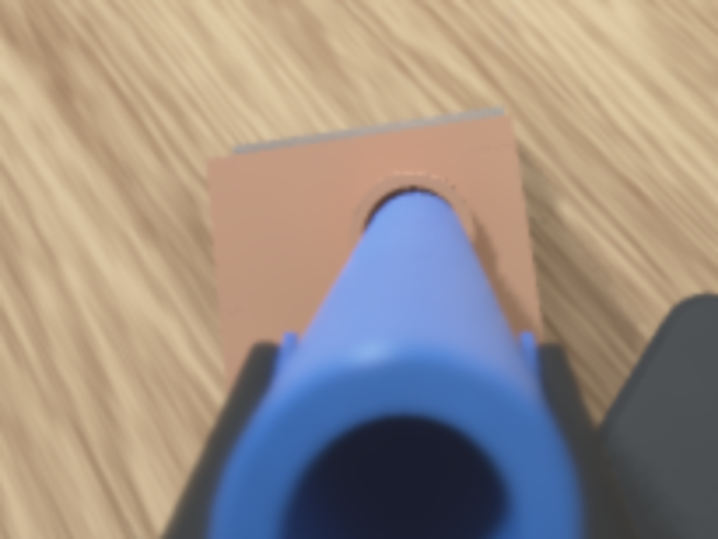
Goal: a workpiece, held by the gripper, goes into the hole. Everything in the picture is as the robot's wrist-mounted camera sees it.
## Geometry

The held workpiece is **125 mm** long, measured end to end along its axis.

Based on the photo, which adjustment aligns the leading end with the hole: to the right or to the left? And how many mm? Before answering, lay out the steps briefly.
Leading end at x=416, y=243, hole at x=411, y=236
Gap along the axis ≈ 6.3 mm
Pushed straight in, it lands at x=416, y=239
Its miss has a component of 4.6 px to the right
Scale that way ≈ 6.15 px/mm
Offset = 4.6 / 6.15 = 0.7 mm
=> Left, 0.7 mm

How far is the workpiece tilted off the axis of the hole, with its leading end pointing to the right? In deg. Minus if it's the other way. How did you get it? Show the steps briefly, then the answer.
Leading end at x=416, y=243
50 mm back along its center line: x=413, y=288
If it were straight, that would be at x=415, y=288
The difference has a component of 2.2 px to the left
At about 9.04 px/mm, that's 2.2 / 9.04 = 0.2 mm
Its back end leans asin(0.2 / 50) = 0° that way
=> 0

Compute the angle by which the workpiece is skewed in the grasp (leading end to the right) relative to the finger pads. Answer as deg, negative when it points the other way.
0

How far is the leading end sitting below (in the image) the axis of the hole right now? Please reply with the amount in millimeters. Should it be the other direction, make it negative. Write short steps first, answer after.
Leading end at x=416, y=243, hole at x=411, y=236
Gap along the axis ≈ 6.3 mm
Pushed straight in, it lands at x=416, y=239
Its miss has a component of 3.4 px toward the bottom of the picture
Scale that way ≈ 6.36 px/mm
Offset = 3.4 / 6.36 = 0.5 mm
=> 0.5
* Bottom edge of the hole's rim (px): x=410, y=288
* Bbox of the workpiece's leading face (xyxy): [366, 193, 465, 295]
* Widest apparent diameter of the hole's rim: 102 px
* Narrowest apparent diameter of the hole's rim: 97 px
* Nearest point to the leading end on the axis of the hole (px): x=411, y=240
